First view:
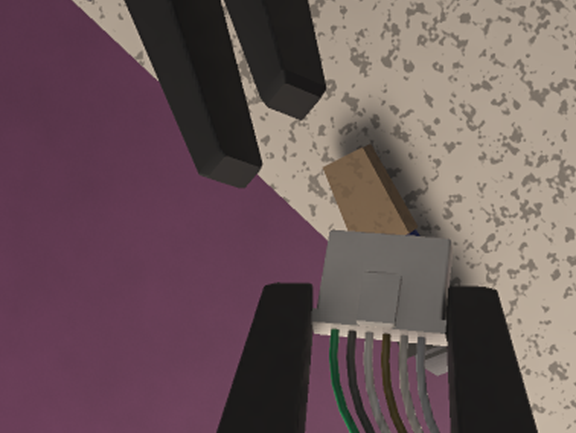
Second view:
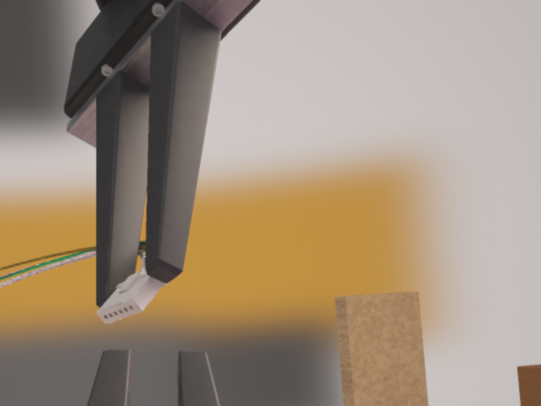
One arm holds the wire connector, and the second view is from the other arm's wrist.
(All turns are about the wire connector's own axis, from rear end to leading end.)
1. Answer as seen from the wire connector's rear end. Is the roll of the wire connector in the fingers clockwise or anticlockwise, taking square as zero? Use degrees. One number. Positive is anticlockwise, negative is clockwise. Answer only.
8

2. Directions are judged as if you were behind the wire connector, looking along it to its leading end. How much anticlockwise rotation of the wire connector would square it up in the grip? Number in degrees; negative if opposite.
-8

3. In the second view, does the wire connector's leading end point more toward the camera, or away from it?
Toward

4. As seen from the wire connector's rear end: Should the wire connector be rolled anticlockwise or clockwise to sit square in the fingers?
Clockwise

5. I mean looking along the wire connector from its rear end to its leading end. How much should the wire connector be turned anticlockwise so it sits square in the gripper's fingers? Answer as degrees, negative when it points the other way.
-8
